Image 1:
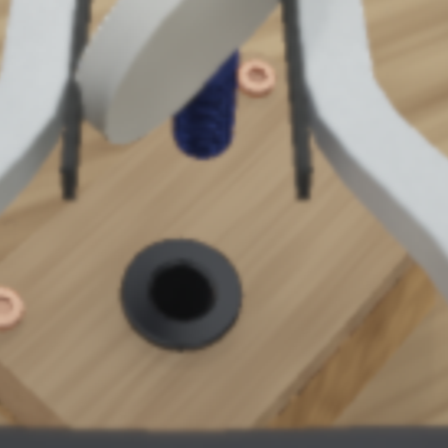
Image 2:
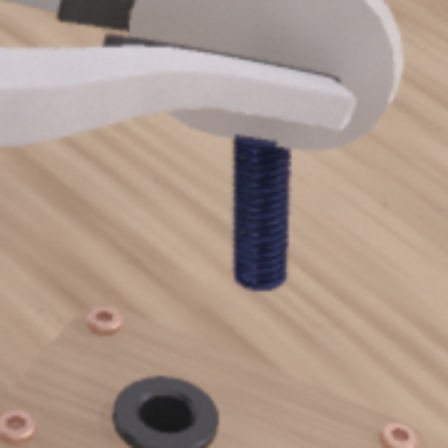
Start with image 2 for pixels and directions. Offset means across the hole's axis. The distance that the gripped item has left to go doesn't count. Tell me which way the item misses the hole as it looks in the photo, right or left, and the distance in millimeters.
Right, 10 millimeters

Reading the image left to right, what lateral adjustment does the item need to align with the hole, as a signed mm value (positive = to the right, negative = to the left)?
-10 mm

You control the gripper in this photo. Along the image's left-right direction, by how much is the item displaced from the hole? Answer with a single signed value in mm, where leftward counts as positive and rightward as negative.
-10 mm

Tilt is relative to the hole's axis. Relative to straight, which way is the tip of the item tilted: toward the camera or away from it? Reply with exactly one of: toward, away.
toward

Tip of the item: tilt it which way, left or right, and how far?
9° to the left

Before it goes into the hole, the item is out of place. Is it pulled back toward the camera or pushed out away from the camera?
Pushed out

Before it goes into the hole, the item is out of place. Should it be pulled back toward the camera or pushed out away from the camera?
Pulled back

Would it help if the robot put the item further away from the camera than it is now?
No
